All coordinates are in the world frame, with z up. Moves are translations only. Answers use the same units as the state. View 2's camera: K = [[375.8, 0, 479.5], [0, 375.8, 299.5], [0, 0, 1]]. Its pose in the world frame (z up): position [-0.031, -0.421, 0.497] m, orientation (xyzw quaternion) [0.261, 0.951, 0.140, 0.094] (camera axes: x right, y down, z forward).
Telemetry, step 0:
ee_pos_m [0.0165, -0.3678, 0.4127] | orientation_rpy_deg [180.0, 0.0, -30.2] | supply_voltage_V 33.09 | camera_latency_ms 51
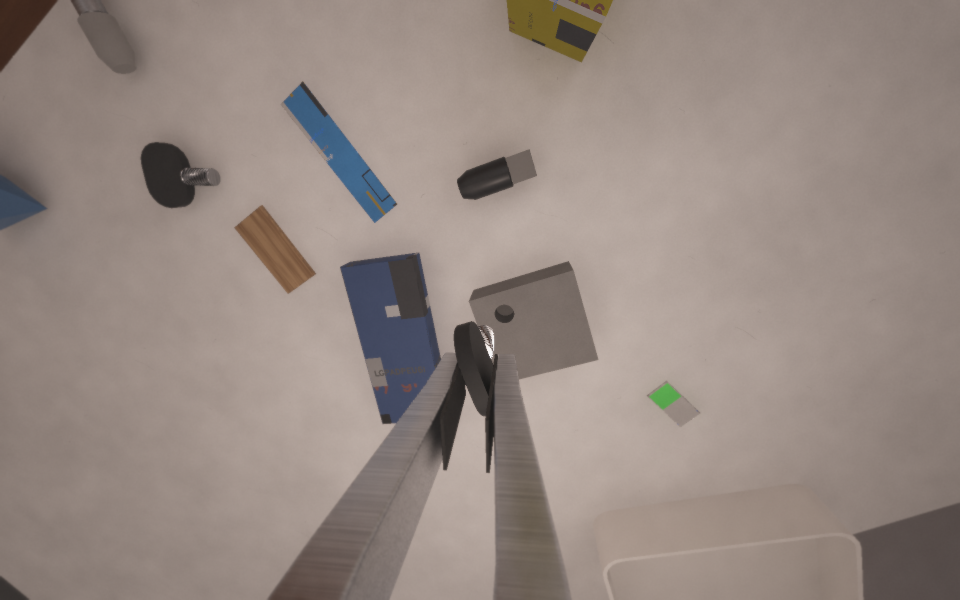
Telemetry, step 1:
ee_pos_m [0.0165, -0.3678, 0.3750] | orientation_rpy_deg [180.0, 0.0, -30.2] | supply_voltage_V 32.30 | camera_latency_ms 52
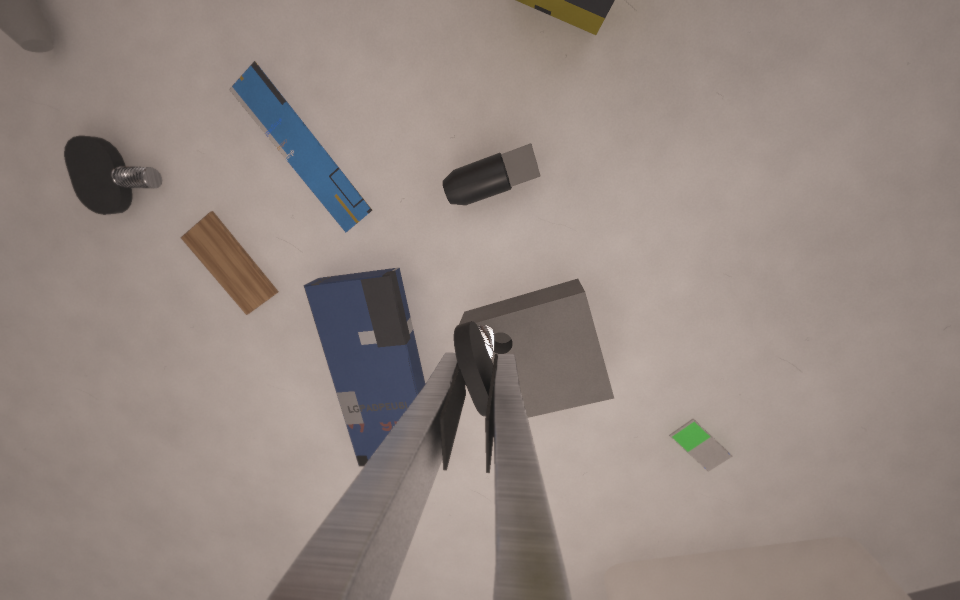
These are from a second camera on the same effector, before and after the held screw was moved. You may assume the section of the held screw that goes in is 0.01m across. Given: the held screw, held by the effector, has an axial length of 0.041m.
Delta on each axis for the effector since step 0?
[0.0000, 0.0000, -0.0377]
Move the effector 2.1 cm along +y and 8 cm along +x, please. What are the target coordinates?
[0.0965, -0.3468, 0.3750]
